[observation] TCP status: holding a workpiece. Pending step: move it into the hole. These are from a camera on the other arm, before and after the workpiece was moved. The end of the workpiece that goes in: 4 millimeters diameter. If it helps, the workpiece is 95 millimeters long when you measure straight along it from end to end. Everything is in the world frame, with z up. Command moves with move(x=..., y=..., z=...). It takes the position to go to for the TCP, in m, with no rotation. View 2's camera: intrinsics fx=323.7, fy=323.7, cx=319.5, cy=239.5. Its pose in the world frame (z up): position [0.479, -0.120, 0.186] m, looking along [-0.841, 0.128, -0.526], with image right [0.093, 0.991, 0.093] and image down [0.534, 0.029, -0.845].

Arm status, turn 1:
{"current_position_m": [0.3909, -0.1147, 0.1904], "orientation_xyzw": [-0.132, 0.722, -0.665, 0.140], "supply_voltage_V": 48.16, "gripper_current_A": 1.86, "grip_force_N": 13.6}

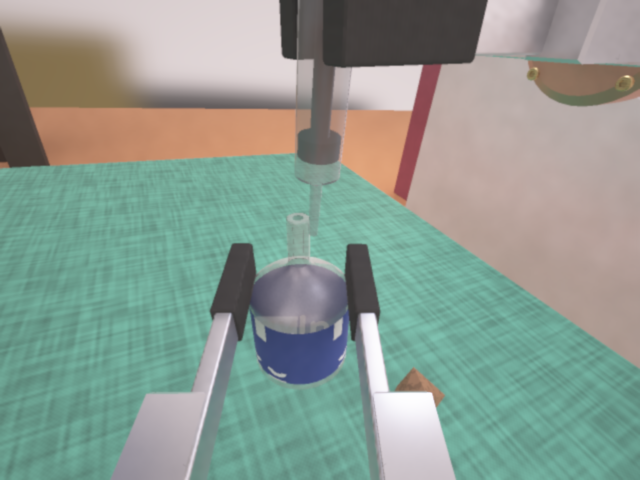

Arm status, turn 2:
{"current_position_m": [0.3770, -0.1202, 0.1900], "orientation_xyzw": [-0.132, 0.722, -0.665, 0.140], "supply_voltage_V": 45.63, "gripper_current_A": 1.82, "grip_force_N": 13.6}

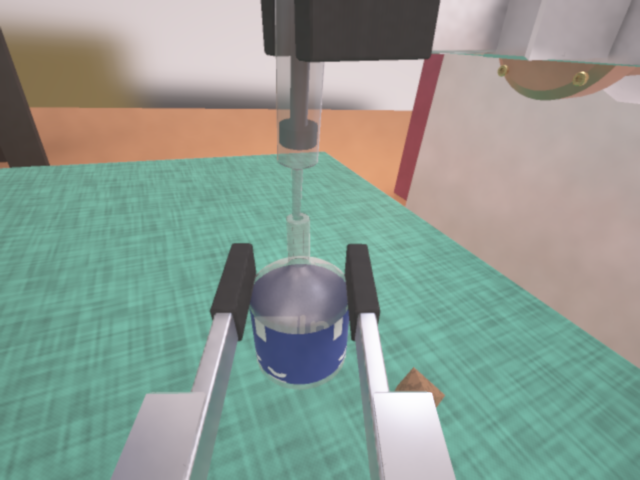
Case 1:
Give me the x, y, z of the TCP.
[0.3770, -0.1202, 0.1900]

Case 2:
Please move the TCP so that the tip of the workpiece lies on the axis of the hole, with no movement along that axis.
move(x=0.3759, y=-0.1195, z=0.1901)

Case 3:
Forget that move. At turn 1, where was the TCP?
[0.3909, -0.1147, 0.1904]
